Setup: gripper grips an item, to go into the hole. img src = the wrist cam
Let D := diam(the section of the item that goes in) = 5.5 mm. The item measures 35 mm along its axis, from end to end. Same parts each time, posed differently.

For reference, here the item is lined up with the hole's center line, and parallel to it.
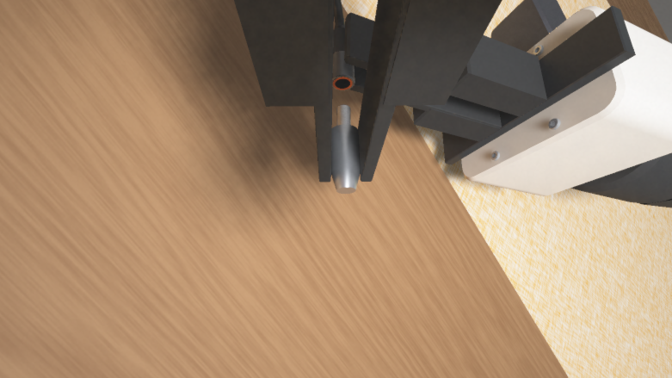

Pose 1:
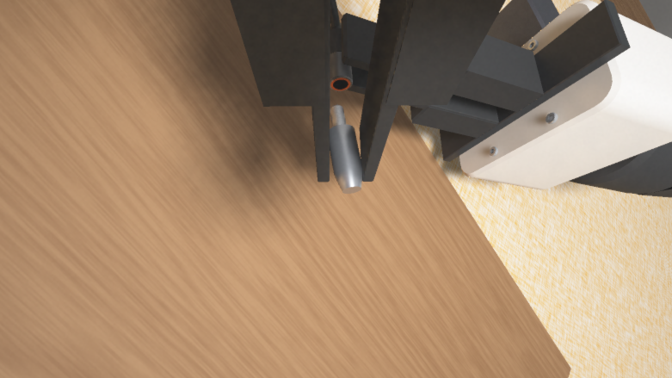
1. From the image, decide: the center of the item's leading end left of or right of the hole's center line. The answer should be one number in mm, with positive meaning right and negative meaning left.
-2.4
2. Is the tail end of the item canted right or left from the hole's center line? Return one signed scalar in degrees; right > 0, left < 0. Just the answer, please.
+6.1
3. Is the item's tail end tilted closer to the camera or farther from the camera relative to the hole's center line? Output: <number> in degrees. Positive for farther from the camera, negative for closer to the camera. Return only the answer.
+0.5
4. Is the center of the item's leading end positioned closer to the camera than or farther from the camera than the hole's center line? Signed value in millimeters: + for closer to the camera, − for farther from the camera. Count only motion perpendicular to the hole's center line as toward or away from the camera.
+0.2

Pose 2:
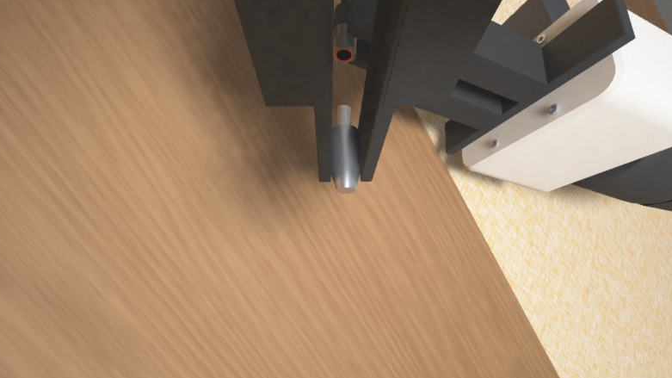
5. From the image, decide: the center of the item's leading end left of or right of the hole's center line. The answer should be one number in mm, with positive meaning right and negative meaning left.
+0.7
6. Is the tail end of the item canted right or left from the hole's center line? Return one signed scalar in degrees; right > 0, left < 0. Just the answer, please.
+3.7
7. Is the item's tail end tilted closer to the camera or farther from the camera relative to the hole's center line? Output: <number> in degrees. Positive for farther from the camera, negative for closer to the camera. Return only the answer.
+1.6
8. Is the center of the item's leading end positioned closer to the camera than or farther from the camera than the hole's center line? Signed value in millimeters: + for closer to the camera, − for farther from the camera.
-2.0

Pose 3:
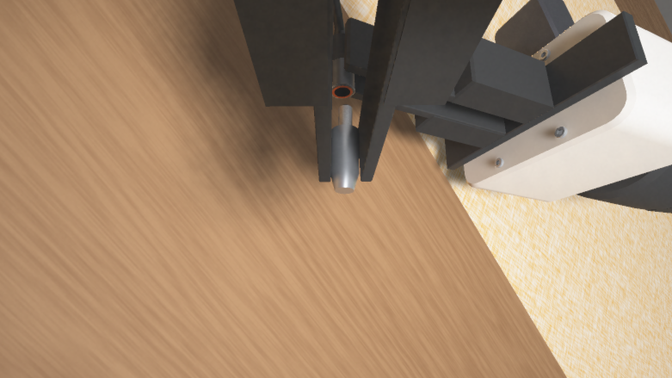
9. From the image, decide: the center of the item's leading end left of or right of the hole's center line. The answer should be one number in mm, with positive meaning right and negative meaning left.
+1.1
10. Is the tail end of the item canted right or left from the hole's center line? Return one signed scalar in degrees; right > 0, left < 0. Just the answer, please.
-2.4
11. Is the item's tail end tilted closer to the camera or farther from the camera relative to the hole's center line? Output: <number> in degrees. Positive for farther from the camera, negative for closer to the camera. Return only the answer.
-0.9
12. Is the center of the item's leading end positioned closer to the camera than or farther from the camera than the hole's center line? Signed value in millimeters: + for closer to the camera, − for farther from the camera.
-3.1

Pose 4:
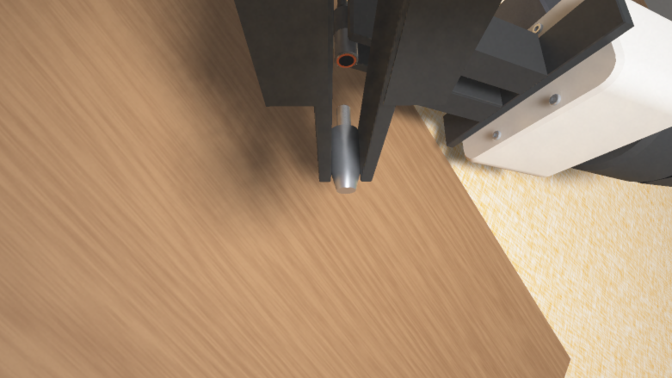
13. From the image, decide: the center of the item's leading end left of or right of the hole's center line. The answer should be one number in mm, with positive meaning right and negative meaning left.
-2.3
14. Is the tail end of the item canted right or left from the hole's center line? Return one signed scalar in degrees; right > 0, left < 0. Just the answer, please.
-1.1
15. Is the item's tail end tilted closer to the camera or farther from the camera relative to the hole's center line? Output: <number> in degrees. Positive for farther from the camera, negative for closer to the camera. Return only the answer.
-0.2
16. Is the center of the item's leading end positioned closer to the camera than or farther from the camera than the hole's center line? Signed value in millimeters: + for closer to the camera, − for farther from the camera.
-1.4

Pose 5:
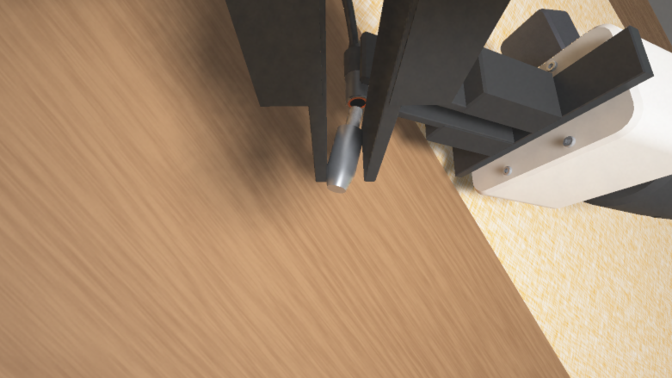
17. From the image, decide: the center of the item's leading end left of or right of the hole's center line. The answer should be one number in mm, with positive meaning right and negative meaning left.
-0.5
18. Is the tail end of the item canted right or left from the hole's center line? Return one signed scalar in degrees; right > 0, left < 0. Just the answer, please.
-14.3
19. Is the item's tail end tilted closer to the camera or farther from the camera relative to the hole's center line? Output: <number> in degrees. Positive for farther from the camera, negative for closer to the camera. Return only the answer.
-2.4
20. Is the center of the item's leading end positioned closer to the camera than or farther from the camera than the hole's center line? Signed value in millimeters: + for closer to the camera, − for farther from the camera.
+1.5
